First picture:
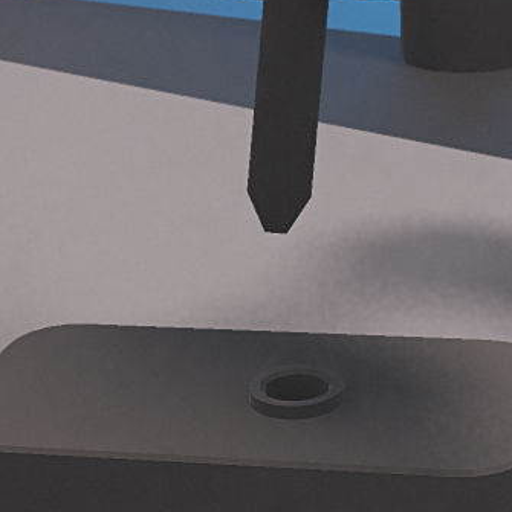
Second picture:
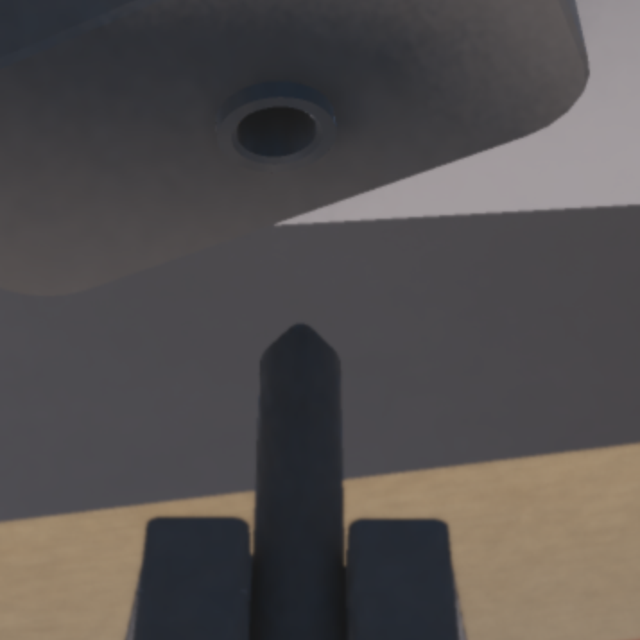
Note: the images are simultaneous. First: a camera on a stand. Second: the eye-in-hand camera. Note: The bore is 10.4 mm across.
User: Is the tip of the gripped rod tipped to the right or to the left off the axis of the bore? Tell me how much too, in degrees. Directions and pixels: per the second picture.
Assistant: Right, 4.8 deg
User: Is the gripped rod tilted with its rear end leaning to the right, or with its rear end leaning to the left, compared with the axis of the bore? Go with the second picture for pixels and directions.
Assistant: Left
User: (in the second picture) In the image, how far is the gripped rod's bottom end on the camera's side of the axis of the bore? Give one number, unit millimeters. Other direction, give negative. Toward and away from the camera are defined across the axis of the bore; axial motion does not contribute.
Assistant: -3
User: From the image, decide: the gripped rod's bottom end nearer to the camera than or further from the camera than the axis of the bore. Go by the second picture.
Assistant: Further
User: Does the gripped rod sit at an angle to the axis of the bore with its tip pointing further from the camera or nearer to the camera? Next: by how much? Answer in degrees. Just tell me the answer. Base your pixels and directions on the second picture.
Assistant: Further, 20.9 deg
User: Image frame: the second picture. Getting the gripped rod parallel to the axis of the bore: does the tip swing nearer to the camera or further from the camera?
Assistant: Nearer
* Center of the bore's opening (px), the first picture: (296,384)
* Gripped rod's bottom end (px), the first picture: (275,233)
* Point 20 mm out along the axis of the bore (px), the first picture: (289,268)
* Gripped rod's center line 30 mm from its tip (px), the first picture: (293,33)
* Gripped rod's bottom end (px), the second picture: (300,333)
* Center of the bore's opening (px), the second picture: (277,136)
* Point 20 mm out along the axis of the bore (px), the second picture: (293,272)
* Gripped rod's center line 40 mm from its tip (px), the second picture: (298,594)
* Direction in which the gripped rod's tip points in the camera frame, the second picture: [-0.05, -0.77, 0.64]
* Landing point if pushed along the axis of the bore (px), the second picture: (279,151)
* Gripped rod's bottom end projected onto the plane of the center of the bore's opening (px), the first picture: (285,391)
